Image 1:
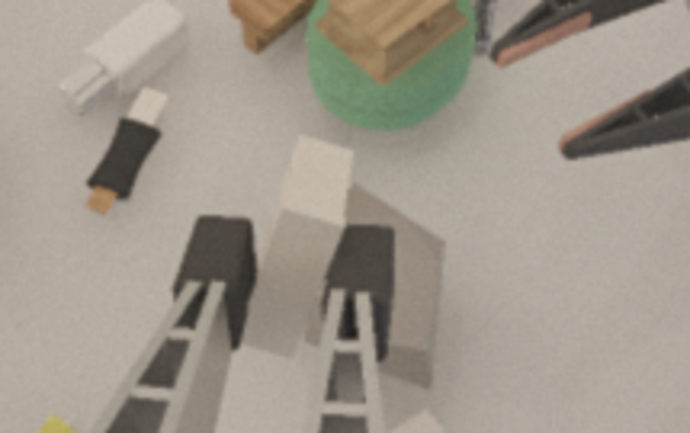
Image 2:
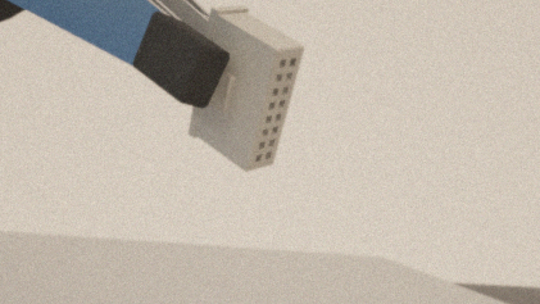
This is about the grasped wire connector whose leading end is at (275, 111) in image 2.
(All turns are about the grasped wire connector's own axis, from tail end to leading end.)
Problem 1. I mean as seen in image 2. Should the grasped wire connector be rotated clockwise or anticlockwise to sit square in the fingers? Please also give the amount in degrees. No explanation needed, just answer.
18 deg clockwise
